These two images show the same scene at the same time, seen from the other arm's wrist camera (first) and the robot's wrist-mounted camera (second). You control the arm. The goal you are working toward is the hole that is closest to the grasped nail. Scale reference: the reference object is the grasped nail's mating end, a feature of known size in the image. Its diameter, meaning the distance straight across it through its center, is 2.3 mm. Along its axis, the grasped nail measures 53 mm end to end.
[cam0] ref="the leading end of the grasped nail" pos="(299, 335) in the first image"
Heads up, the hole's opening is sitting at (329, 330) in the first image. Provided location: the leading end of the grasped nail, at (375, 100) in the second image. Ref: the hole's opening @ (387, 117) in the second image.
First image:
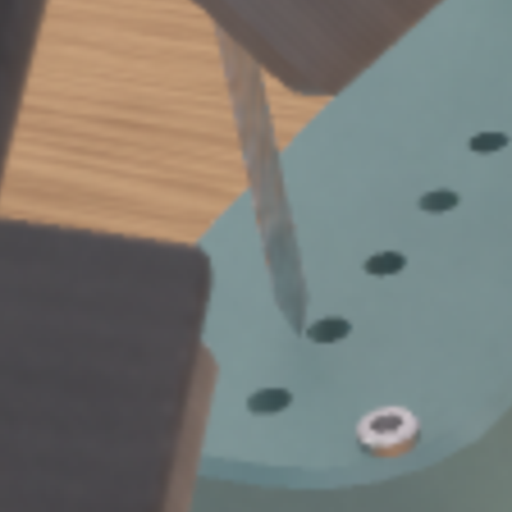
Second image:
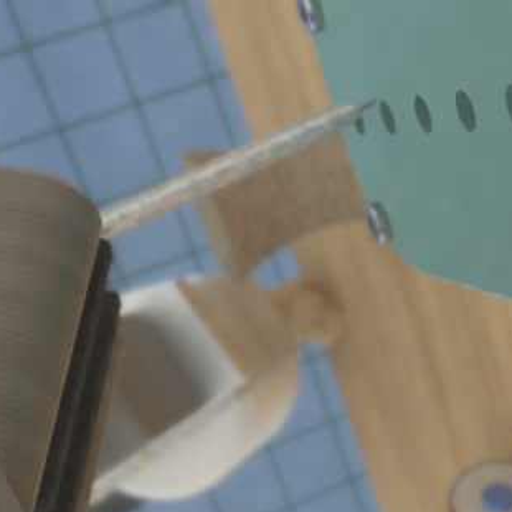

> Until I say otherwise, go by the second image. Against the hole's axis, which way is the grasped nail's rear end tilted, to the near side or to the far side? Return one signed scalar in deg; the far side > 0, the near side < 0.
8
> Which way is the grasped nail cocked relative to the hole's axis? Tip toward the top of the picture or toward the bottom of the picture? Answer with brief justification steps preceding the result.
Tip at (375, 100)
20 mm back along its center line: (163, 198)
If it were straight, that would be at (155, 177)
The difference has a component of 22.4 px toward the bottom of the picture
At about 12.59 px/mm, that's 22.4 / 12.59 = 1.8 mm
Its rear end leans asin(1.8 / 20) = 5° that way, so its tip points toward the top of the picture
Answer: Up
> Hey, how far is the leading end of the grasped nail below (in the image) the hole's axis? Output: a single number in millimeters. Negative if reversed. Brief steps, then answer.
Tip at (375, 100), hole at (387, 117)
Gap along the axis ≈ 0.2 mm
Pushed straight in, it lands at (377, 99)
Its miss has a component of 20.2 px toward the top of the picture
Scale that way ≈ 12.16 px/mm
Offset = 20.2 / 12.16 = 1.7 mm
Answer: -1.7
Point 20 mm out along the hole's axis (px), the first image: (273, 74)
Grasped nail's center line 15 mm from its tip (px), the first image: (263, 166)
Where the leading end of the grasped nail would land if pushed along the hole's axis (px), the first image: (299, 337)
